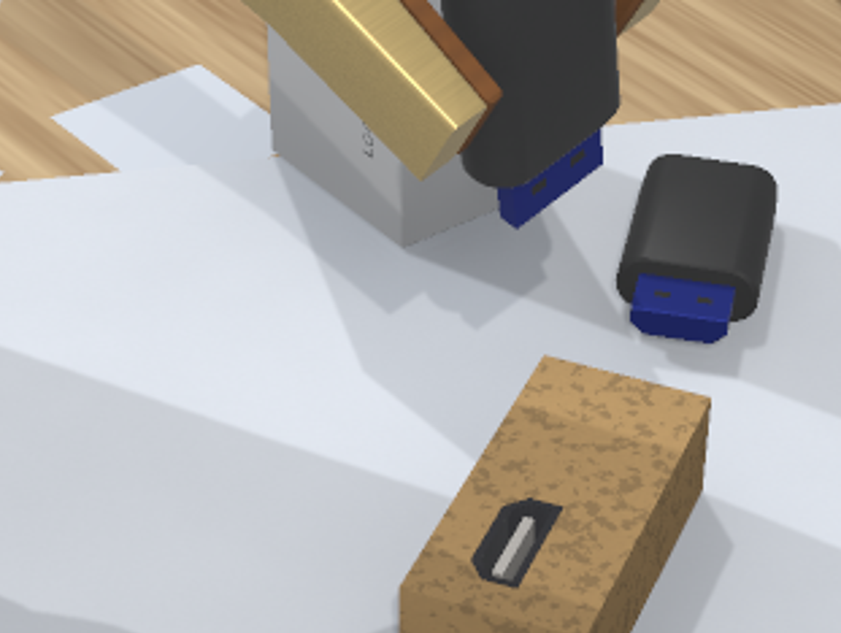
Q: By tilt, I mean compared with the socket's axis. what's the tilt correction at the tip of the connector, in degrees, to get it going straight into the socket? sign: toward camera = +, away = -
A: +14.4°
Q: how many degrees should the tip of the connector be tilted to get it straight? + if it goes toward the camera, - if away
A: +14.4°
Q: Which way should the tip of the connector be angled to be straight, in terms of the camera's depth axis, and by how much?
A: Toward the camera, 14.4°
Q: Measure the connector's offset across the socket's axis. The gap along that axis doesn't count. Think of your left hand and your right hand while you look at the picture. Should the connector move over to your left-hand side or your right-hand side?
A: It should move over to the left-hand side.
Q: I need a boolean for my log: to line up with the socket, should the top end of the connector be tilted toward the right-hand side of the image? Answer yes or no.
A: yes
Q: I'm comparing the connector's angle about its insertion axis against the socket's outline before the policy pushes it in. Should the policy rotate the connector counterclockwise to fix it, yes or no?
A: Yes.
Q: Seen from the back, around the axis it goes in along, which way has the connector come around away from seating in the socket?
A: Clockwise
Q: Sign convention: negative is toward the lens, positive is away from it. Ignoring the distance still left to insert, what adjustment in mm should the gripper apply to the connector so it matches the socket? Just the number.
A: -16
